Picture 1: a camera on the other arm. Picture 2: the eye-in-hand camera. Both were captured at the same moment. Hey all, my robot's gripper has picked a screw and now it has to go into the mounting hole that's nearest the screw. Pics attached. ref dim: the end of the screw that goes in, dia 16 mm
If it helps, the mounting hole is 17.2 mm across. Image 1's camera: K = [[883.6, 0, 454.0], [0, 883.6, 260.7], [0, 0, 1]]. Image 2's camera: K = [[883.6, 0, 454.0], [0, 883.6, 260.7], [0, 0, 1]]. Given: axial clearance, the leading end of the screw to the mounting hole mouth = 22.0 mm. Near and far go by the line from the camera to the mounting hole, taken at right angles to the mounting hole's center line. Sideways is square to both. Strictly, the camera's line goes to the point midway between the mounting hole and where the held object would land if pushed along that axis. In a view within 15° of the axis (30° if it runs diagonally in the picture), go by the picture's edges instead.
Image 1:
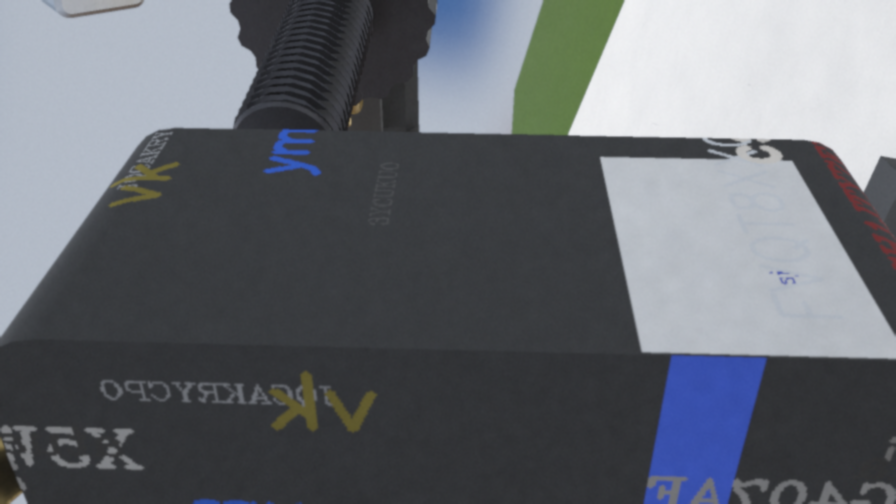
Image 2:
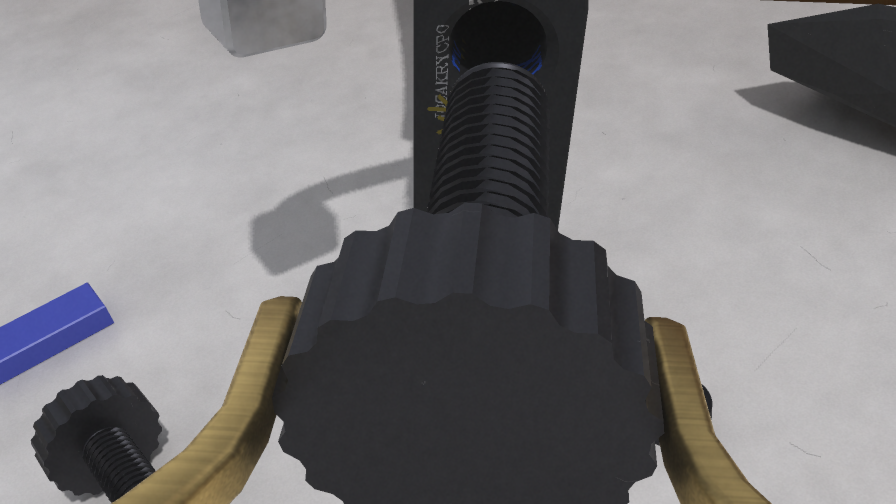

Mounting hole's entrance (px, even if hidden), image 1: (270, 238)
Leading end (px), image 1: (283, 152)
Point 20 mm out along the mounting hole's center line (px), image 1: (299, 159)
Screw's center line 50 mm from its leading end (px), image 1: (331, 15)
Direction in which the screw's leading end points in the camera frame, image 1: [-0.02, 0.61, -0.80]
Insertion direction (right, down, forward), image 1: [-0.03, 0.57, -0.82]
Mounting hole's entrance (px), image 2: (497, 52)
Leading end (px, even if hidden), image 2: (498, 106)
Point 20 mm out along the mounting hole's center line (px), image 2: (497, 113)
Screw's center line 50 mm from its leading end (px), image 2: (474, 338)
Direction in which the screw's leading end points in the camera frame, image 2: [0.09, -0.64, 0.76]
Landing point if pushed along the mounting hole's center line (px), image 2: (498, 39)
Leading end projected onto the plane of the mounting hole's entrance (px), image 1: (248, 238)
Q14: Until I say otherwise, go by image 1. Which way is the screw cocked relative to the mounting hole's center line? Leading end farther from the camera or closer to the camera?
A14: Farther
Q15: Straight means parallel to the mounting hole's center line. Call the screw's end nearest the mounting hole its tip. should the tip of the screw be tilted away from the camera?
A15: no
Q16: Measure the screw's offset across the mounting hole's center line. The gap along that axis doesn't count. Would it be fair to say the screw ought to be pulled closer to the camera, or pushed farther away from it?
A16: pulled
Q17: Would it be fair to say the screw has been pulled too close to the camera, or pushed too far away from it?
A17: pushed
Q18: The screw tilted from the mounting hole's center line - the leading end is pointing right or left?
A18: Right
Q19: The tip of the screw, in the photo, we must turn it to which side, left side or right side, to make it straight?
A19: left
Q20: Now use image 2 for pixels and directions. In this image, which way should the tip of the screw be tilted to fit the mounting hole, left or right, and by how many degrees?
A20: Left, 3 degrees
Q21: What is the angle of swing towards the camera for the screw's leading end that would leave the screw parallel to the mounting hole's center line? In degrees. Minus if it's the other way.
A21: 1
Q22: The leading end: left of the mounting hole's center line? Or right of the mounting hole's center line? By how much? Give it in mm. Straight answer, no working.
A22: 0 mm
